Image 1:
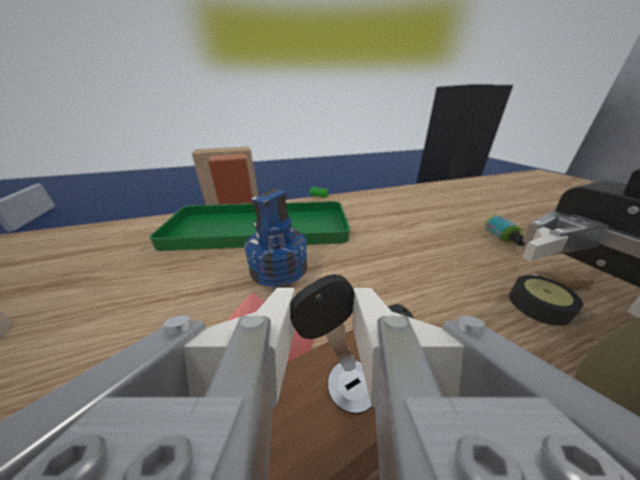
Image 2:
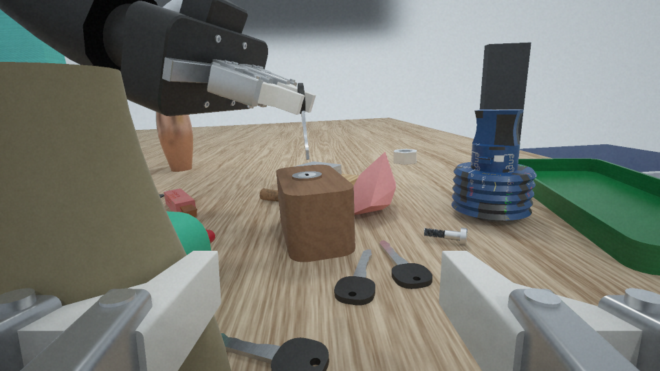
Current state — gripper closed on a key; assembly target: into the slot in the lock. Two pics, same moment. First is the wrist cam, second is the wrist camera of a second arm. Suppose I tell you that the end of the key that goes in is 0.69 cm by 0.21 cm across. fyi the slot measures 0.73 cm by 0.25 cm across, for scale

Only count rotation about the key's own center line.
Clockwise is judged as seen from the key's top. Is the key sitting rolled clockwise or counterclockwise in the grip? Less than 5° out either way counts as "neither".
counterclockwise
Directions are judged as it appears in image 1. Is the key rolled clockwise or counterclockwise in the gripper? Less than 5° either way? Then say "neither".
counterclockwise
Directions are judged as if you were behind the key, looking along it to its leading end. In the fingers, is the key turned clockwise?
no
